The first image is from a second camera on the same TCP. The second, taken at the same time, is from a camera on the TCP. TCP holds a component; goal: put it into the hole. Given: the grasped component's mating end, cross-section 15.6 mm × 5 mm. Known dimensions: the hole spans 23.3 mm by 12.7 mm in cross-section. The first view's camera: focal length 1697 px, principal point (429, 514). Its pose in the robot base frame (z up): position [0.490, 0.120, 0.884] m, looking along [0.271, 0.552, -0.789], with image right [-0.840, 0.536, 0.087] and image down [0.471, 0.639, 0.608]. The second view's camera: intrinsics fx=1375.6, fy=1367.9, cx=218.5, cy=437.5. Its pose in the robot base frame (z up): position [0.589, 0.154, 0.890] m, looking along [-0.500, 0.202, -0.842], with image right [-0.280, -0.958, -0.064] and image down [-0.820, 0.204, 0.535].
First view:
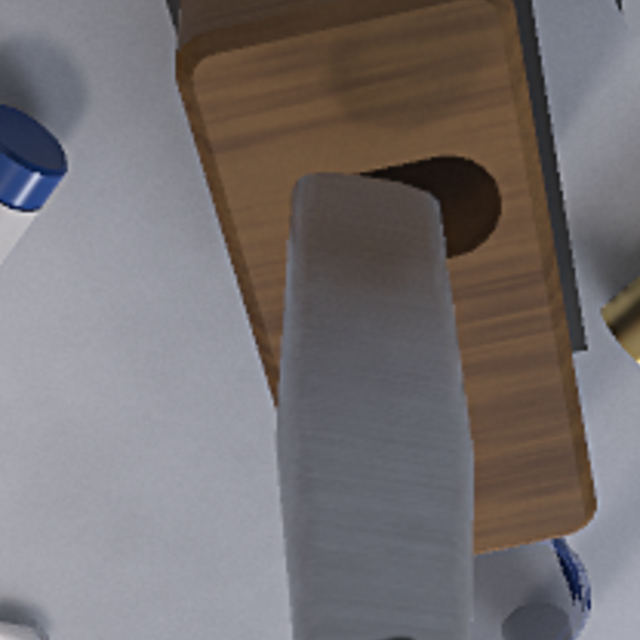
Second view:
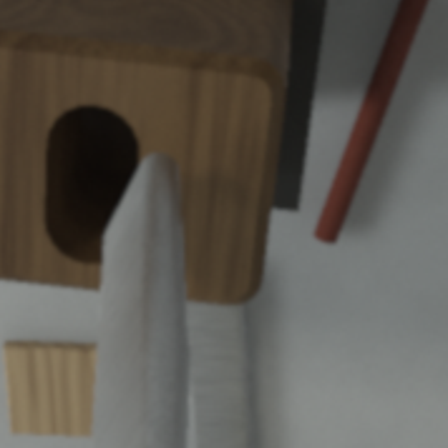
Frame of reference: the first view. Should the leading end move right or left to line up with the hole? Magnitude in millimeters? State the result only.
3.1 mm right
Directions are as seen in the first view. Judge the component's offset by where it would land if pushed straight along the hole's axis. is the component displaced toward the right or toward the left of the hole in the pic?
toward the left
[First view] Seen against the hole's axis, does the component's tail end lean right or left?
Left
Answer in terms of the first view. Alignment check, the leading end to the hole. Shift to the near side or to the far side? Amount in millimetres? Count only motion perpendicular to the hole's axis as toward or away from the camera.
7.2 mm to the far side
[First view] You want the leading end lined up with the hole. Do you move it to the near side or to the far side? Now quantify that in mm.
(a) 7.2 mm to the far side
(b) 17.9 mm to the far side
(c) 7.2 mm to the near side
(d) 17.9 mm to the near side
a
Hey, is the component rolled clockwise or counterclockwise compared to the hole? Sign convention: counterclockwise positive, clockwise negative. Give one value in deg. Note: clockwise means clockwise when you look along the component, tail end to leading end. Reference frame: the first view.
-22.2
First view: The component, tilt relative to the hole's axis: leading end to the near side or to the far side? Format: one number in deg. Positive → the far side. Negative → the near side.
6.1
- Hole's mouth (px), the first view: (398, 218)
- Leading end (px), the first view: (365, 190)
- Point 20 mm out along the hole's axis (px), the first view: (412, 310)
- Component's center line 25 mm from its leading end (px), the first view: (369, 288)
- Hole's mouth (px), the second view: (91, 187)
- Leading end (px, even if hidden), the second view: (141, 194)
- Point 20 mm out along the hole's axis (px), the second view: (68, 248)
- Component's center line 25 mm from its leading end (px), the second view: (140, 274)
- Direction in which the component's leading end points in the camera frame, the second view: [-0.05, -0.53, 0.85]
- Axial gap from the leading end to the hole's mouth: 6.5 mm
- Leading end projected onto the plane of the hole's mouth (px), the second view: (146, 176)
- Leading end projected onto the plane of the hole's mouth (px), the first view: (362, 163)
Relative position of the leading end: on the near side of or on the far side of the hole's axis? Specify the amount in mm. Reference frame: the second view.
4.3 mm to the near side
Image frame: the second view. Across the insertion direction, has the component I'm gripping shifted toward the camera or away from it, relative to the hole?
It has shifted toward the camera.
